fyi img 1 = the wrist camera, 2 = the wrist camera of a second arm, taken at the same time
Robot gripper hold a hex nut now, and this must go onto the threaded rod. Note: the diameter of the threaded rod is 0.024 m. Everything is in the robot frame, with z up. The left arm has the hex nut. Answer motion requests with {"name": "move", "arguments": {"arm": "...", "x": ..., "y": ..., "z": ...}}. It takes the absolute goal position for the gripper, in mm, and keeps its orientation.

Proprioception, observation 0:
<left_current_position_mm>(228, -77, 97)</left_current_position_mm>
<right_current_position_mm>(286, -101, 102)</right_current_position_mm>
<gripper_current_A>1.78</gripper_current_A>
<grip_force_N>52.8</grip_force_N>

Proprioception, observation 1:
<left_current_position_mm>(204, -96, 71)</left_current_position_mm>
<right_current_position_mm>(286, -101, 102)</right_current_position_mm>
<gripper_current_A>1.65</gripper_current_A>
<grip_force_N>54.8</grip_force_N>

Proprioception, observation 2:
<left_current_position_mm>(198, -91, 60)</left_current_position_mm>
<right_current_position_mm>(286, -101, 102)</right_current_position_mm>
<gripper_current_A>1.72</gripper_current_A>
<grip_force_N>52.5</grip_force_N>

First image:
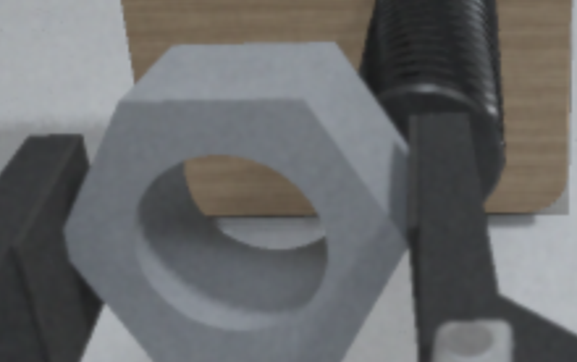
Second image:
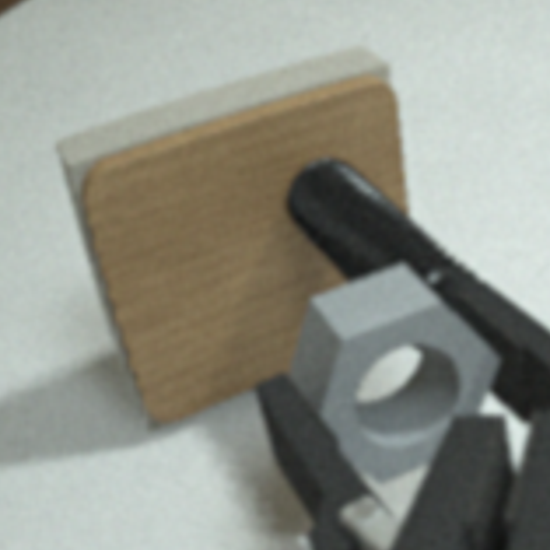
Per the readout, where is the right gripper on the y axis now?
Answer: -101

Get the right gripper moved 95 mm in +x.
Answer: {"name": "move", "arguments": {"arm": "right", "x": 381, "y": -101, "z": 102}}

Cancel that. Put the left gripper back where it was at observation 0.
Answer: {"name": "move", "arguments": {"arm": "left", "x": 228, "y": -77, "z": 97}}
